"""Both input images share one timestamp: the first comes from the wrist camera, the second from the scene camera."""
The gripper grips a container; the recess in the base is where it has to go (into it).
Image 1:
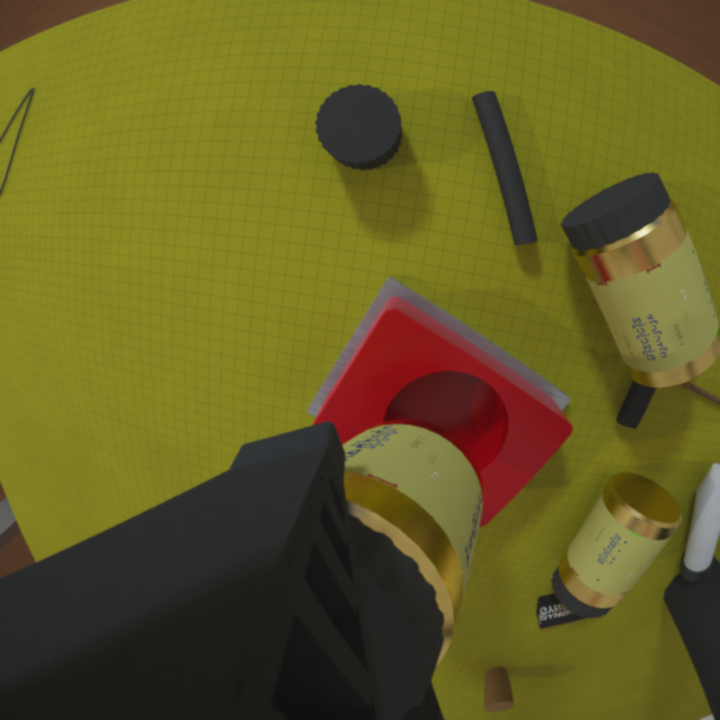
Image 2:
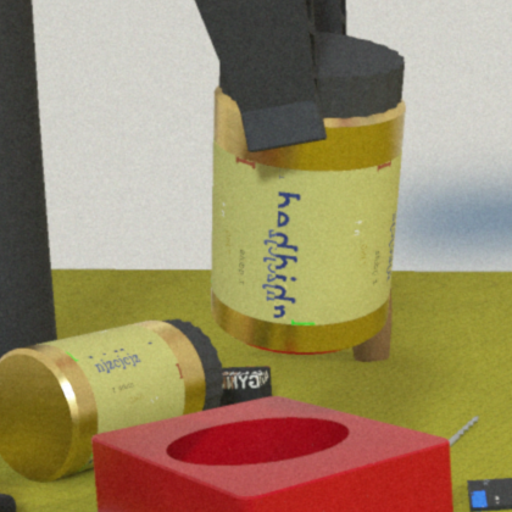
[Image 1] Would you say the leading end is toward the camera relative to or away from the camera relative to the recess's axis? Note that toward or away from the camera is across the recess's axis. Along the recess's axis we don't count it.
away

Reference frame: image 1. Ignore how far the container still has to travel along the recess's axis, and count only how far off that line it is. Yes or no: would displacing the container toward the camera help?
Yes

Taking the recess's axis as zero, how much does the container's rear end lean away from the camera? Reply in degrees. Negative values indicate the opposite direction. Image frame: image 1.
-17

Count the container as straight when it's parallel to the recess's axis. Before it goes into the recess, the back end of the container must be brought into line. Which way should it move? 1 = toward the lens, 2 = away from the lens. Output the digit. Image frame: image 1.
2

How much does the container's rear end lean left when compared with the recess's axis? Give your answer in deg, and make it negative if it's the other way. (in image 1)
12

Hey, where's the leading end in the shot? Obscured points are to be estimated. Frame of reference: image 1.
x=409, y=490

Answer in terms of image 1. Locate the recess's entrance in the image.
x=446, y=430

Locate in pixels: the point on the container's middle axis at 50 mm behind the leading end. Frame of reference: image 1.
x=362, y=555

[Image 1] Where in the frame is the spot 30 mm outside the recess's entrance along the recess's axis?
x=450, y=467

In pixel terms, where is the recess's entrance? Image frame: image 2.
x=259, y=439

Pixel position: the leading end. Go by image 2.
x=300, y=314

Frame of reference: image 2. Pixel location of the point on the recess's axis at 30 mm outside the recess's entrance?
x=253, y=351

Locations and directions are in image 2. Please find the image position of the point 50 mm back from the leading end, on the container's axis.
x=307, y=172

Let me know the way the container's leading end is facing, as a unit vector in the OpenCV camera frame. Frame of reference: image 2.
[-0.12, 0.91, 0.40]

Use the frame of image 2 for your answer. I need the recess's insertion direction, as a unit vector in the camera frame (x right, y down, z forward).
[0.05, 0.99, 0.10]

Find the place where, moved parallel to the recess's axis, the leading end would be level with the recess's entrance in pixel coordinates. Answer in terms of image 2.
x=308, y=438

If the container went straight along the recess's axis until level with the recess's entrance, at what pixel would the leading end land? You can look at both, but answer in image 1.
x=410, y=436
